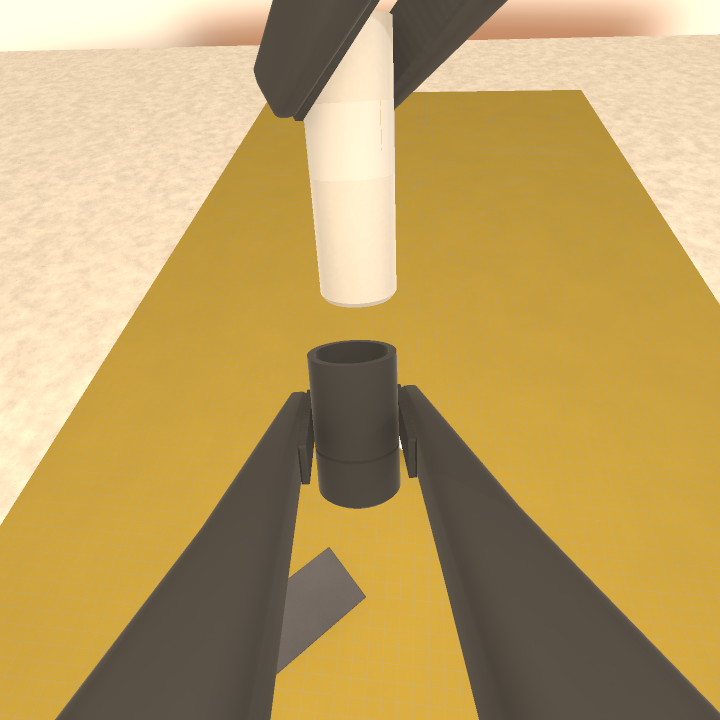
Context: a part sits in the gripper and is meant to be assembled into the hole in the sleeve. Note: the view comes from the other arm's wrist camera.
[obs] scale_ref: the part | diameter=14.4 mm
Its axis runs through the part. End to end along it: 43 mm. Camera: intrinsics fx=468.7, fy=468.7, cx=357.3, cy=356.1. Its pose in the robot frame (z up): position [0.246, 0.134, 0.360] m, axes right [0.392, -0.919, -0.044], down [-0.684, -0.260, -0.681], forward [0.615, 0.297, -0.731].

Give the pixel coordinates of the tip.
[358, 294]
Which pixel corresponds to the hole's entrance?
[351, 351]
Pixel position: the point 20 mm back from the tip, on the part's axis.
[352, 184]
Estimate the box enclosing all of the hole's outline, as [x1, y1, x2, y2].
[314, 341, 389, 363]
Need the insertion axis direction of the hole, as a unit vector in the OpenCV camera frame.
[0.05, 0.95, 0.30]
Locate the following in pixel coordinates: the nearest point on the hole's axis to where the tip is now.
[348, 290]
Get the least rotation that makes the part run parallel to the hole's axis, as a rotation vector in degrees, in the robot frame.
[-5, 10, 0]
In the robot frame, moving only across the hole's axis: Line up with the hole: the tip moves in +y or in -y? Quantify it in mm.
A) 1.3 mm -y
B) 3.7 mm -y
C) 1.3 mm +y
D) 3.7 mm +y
D
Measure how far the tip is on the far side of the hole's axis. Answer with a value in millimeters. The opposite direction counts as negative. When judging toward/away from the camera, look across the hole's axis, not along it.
-4.9
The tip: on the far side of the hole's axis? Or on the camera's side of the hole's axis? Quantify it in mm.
4.9 mm to the camera's side
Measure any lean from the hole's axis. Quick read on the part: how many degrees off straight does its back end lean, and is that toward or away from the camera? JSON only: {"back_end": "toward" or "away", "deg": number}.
{"back_end": "toward", "deg": 11}
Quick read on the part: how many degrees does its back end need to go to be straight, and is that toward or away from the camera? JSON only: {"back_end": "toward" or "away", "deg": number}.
{"back_end": "away", "deg": 11}
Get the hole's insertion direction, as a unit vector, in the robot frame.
[-0.45, -0.21, -0.87]
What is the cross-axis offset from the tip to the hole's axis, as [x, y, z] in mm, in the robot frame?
[3.0, 3.7, -2.4]
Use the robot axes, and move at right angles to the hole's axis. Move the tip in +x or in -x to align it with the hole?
+x
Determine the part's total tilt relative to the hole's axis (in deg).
11
